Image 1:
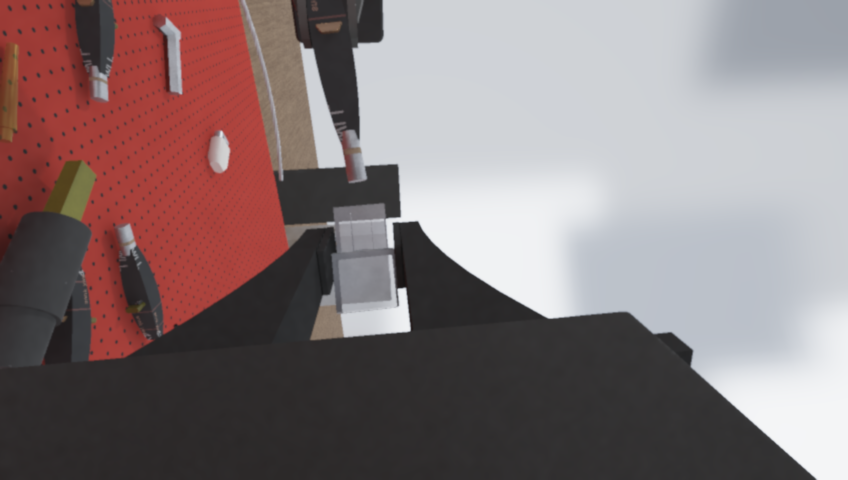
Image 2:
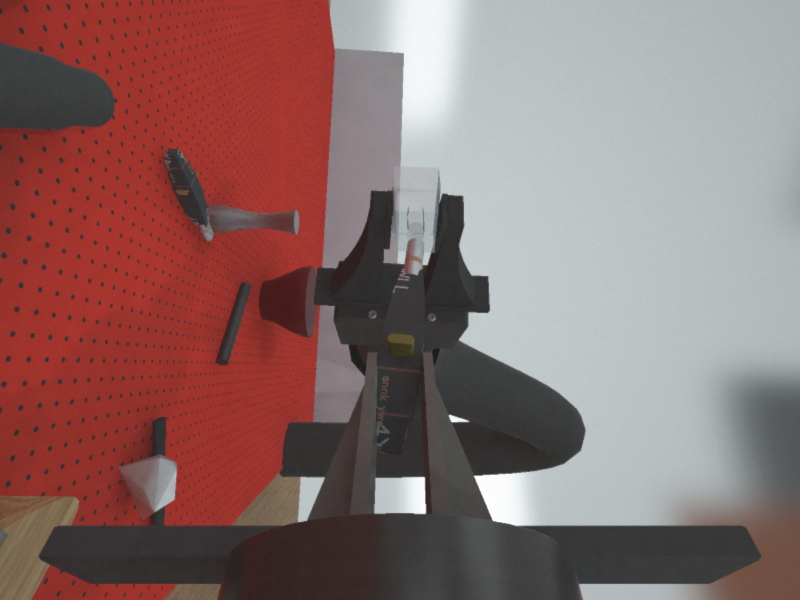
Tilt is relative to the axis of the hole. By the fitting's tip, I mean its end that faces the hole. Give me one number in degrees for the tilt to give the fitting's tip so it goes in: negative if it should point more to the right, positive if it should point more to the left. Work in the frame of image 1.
+5°

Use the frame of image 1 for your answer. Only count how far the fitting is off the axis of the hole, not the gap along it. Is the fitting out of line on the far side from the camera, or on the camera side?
On the far side from the camera, 1.7 mm.

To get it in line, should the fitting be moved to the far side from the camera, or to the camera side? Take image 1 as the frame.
To the camera side, 1.7 mm.

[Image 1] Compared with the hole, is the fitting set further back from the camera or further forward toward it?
Further back

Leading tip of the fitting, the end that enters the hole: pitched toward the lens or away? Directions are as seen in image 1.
Away

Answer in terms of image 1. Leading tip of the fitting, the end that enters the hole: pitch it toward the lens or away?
Toward the lens

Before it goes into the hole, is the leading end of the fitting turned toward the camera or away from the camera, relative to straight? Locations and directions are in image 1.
away
